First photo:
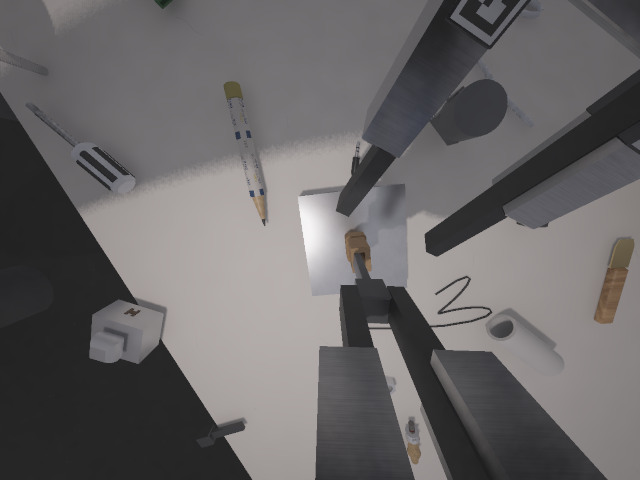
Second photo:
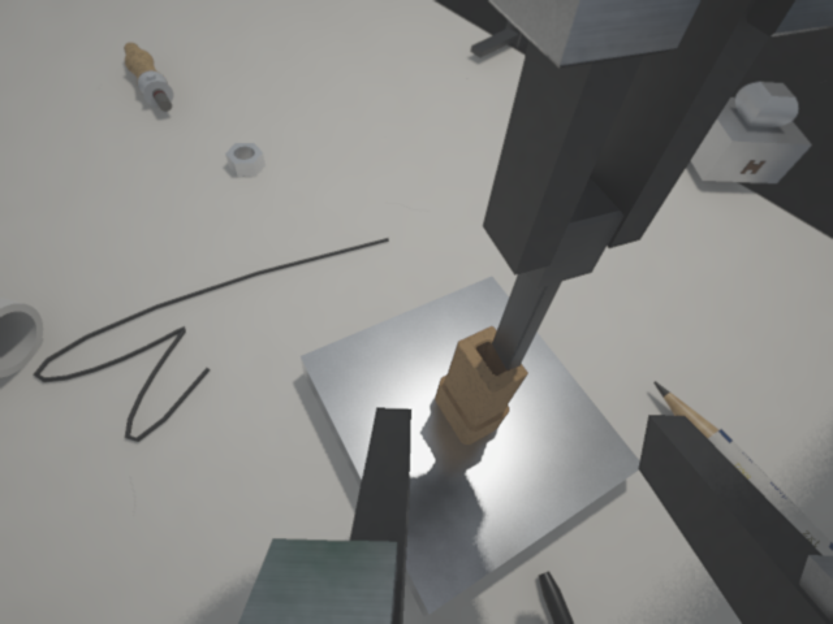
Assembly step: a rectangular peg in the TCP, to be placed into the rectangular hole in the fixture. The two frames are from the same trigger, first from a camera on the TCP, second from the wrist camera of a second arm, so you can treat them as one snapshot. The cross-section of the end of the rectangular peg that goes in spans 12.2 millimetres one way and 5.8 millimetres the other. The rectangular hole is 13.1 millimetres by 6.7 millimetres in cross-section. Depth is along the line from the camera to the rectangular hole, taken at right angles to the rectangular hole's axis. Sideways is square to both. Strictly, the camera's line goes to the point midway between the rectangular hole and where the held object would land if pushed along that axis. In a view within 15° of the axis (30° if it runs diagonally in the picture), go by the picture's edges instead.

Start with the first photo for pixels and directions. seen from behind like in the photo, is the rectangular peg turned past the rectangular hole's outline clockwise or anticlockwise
clockwise

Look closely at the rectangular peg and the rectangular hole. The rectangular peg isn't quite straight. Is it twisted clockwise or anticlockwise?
clockwise

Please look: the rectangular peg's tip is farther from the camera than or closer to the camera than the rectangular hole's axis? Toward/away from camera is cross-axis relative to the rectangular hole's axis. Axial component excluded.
closer

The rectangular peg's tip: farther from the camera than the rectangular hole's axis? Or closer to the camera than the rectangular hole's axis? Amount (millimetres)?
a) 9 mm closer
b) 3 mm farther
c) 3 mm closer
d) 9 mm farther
c

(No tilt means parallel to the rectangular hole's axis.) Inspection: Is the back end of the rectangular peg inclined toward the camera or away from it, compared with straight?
The back end is inclined 2° away from the camera.

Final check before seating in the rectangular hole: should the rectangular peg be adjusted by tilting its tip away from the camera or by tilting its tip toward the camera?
It should be adjusted by tilting its tip 2° away from the camera.

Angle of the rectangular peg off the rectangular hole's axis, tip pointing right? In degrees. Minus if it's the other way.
0

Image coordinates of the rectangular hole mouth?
[361, 260]

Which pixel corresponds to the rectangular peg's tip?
[356, 259]

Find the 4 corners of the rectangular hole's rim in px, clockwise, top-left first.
[356, 253], [364, 252], [365, 266], [357, 267]

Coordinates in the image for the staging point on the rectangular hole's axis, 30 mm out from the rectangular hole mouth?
[367, 275]

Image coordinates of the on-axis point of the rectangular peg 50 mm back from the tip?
[367, 290]

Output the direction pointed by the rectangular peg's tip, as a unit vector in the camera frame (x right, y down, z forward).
[0.02, -0.31, 0.95]

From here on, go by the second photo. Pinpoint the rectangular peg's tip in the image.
[505, 354]

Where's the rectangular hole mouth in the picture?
[492, 357]

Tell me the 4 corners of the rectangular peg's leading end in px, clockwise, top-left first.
[492, 343], [504, 340], [519, 365], [507, 369]

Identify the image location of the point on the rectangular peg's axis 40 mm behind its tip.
[536, 282]

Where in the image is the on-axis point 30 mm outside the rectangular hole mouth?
[515, 309]

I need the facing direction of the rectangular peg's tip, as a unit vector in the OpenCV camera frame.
[-0.07, 0.59, 0.81]

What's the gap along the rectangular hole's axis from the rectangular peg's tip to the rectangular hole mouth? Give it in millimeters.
2 mm

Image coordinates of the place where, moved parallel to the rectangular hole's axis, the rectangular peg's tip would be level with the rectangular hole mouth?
[504, 356]

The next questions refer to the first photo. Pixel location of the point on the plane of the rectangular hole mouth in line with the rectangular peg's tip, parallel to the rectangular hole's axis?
[356, 258]
